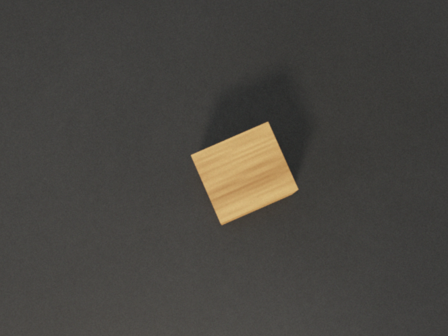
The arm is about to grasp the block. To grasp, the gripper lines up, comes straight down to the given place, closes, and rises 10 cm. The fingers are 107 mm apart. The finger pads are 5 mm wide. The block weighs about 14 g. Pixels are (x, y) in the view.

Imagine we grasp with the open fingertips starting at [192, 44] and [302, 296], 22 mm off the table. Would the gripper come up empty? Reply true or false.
false
